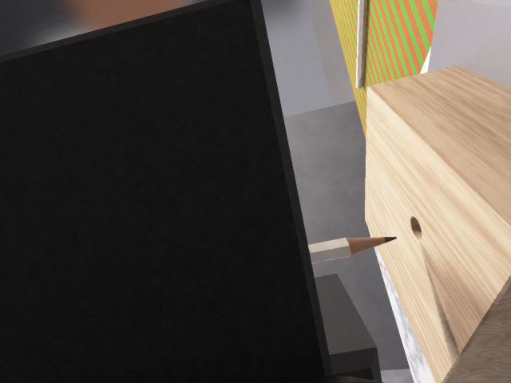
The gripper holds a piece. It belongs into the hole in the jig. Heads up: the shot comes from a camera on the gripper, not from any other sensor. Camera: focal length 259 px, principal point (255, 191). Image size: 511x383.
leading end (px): (396, 237)
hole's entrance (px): (415, 228)
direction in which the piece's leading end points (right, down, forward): [0.98, -0.21, -0.07]
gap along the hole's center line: 0.0066 m
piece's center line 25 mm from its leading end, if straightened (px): (321, 248)
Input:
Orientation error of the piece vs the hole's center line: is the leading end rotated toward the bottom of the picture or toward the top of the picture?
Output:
up
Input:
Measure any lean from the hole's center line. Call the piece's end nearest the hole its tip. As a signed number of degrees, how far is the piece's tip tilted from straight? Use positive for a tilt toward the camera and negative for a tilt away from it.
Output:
-5.2°
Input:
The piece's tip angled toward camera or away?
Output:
away
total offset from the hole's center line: 0.0021 m
